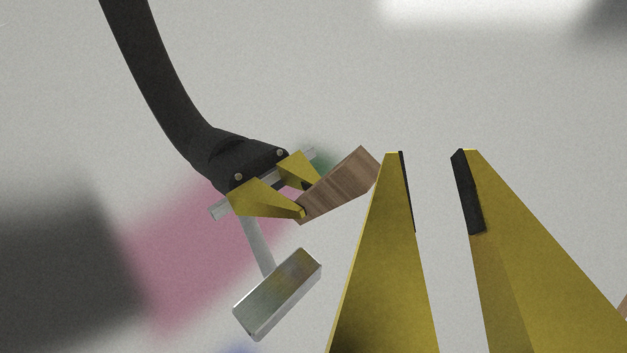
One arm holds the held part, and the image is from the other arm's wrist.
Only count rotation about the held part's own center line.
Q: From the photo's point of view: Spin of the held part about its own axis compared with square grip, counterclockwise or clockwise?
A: counterclockwise

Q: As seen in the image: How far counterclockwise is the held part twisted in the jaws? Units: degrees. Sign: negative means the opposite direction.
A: 11

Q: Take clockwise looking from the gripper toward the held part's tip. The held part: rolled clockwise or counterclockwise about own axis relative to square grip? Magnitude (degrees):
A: clockwise, 11 deg

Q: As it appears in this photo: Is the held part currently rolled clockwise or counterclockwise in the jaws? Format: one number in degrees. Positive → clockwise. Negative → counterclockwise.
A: -11
